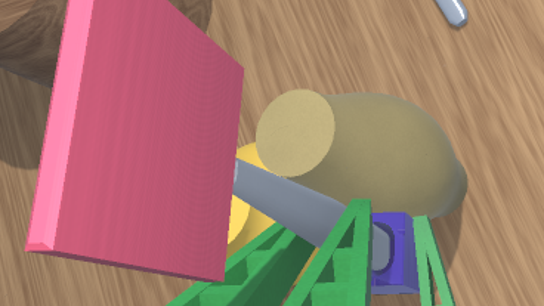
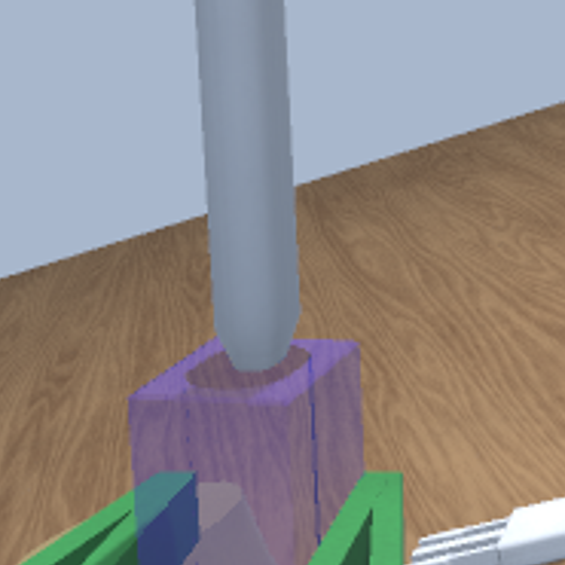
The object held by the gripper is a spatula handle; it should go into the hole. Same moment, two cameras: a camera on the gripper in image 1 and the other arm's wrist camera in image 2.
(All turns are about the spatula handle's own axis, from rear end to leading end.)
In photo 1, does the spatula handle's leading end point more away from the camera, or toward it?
away
